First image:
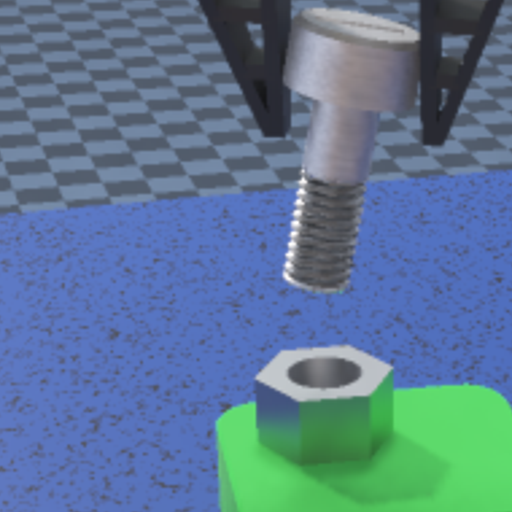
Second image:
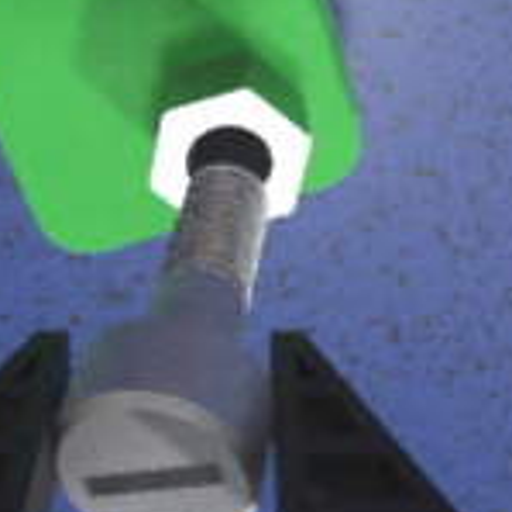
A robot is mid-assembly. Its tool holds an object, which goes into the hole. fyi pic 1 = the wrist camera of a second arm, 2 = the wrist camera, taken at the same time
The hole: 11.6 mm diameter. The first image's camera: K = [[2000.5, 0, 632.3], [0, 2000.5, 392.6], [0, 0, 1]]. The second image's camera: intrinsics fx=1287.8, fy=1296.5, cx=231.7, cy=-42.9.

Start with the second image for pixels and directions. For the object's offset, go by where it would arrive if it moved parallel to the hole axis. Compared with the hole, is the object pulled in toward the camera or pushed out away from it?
Pulled in
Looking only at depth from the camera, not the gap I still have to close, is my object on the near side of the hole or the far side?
It's on the near side.
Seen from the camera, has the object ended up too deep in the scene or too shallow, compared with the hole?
Too shallow
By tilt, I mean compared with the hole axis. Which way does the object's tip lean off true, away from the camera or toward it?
Toward
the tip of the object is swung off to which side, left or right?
right
